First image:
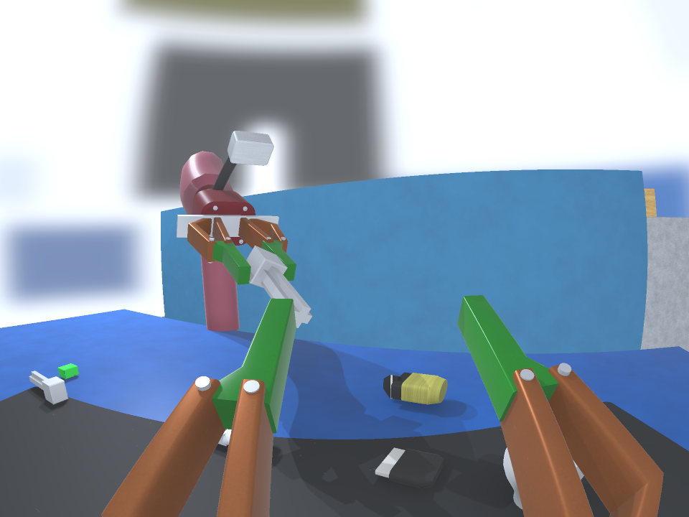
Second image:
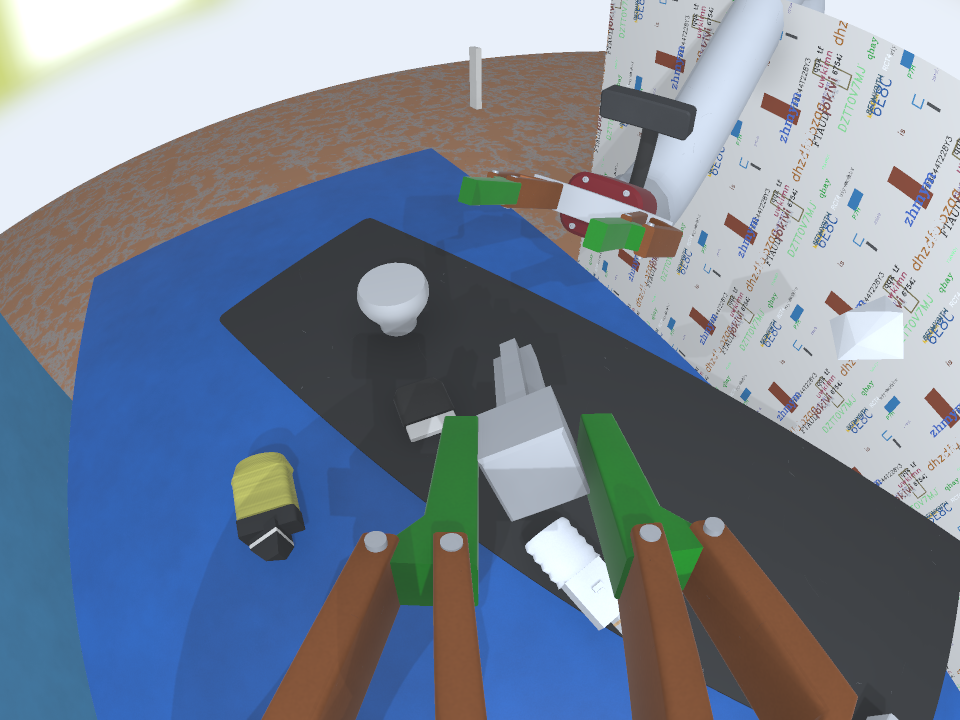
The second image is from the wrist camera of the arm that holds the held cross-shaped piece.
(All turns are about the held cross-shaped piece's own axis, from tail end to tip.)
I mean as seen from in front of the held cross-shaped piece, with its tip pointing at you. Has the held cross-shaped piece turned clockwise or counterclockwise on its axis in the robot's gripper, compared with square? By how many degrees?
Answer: 24 degrees clockwise
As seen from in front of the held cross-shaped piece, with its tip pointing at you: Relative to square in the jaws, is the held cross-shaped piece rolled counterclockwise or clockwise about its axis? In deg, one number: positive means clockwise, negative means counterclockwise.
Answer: +24
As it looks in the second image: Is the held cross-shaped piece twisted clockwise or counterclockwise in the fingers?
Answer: counterclockwise
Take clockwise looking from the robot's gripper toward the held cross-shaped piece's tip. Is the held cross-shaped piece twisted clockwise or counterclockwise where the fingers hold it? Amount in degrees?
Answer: 24 degrees counterclockwise
